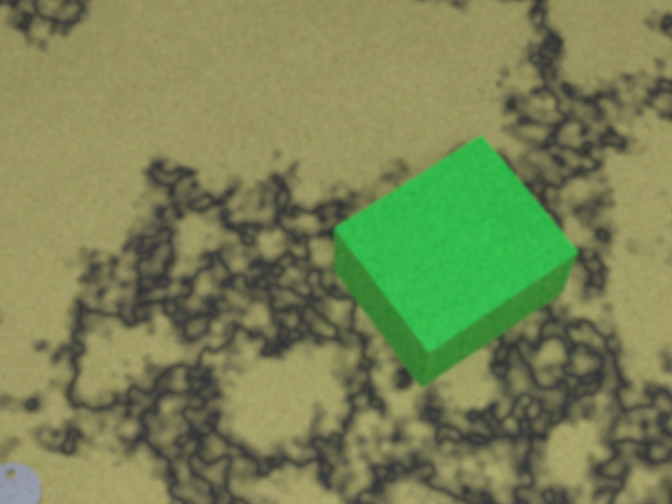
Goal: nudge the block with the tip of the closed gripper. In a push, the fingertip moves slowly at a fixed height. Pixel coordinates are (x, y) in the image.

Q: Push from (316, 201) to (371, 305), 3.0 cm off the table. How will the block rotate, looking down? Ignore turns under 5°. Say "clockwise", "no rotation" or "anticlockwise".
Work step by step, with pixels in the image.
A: In the image, it goes mostly down.
The center of mass is at (451, 261). Projected to the push's height, it's at (453, 254).
The push's line passes left of the center of mass.
Pushing down, left of the center of mass, turns it counterclockwise.
Answer: anticlockwise
